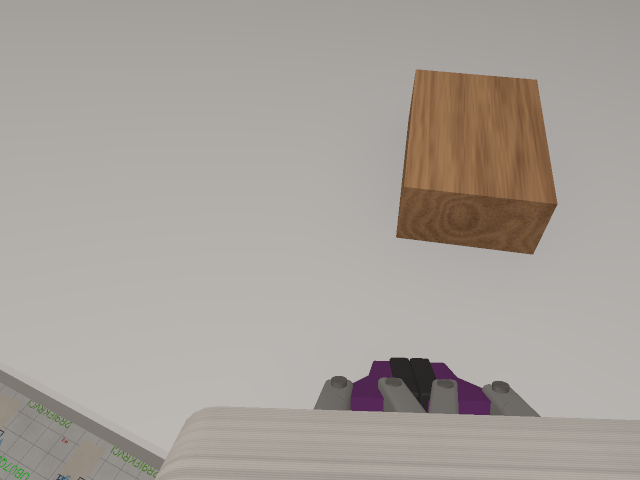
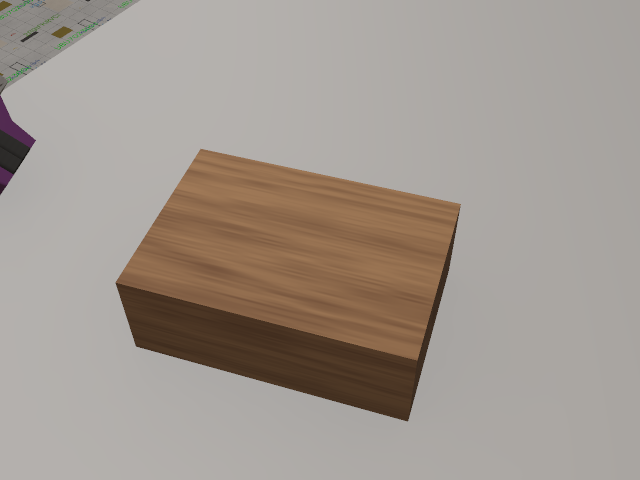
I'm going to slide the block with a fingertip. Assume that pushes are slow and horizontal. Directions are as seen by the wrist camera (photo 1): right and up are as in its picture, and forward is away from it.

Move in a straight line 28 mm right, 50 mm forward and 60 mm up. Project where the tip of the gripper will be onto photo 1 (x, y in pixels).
[455, 200]

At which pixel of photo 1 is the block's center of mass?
[469, 154]

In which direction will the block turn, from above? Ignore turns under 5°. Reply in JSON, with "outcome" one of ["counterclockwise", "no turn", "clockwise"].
{"outcome": "no turn"}
